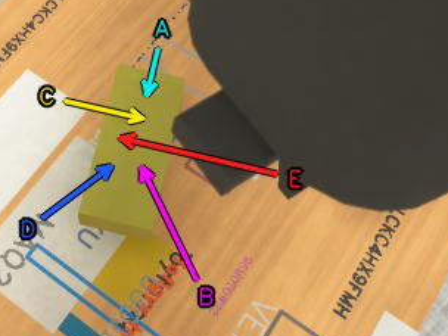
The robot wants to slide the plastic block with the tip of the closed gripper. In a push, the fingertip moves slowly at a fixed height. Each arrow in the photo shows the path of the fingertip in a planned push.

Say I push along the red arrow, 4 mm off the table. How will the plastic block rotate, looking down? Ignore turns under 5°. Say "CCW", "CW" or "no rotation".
CCW
